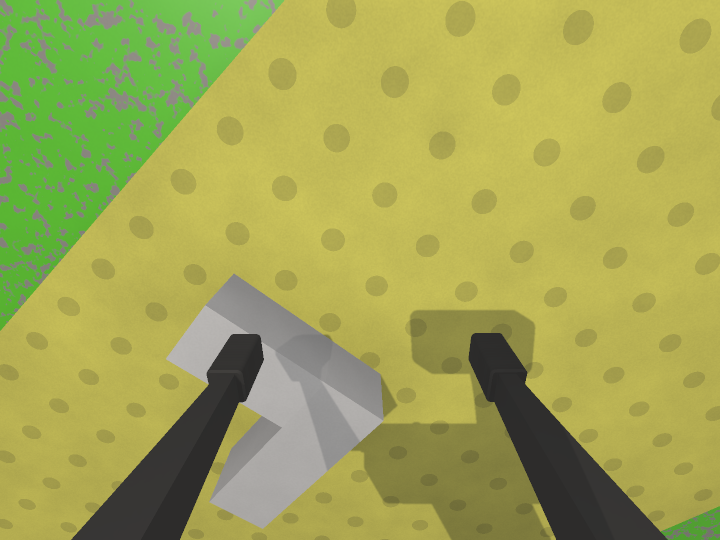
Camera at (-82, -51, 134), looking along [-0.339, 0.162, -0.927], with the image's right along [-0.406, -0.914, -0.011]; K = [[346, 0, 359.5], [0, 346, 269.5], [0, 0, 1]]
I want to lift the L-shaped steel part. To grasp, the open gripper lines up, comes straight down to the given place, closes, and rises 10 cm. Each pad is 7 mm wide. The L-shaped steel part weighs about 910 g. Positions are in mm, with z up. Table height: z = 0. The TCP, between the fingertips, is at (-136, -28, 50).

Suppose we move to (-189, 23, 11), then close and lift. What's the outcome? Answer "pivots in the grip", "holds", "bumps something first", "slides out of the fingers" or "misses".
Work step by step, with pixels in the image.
Open fingertips: (246, 422) and (374, 422)
Their height above the table: 11 mm
Way in: clear.
The fingers overlap it by 18 mm from their tips.
Width at the pads: 43 mm
Once gripped, the pads press on it about 25° from head-on.
Weight: about 910 g
Center of mass: (283, 406), 15 mm horizontally from the middle of where it's gripped
That's more twist than the pads can resist.
Answer: pivots in the grip

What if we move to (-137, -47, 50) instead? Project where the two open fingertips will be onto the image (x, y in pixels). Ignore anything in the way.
(321, 326) and (534, 325)

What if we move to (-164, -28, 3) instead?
(322, 334) and (458, 334)

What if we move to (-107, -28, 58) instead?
(191, 274) and (442, 273)

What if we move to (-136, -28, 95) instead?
(189, 505) and (546, 507)

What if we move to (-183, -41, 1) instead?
(366, 356) and (497, 355)

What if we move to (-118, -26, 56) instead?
(212, 309) and (446, 308)

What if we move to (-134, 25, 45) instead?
(121, 389) and (304, 388)
